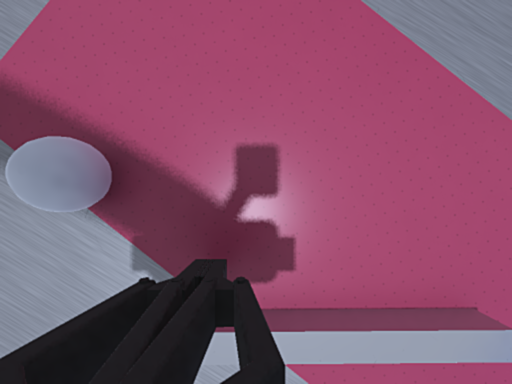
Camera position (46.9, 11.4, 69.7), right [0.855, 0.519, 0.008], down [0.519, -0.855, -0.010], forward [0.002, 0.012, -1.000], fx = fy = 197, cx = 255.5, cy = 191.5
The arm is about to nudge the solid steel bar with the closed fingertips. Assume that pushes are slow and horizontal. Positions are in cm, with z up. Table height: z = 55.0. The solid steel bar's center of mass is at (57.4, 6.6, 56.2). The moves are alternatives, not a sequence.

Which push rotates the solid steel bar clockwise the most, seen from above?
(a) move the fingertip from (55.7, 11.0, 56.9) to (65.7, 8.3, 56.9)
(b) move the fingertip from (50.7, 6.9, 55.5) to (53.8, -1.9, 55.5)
(a)

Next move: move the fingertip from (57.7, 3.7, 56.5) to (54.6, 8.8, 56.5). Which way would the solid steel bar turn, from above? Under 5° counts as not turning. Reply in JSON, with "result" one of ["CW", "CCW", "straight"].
{"result": "CW"}

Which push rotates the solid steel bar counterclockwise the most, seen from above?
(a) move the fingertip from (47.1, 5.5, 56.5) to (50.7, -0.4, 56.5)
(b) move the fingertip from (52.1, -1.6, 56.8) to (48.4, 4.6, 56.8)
(a)
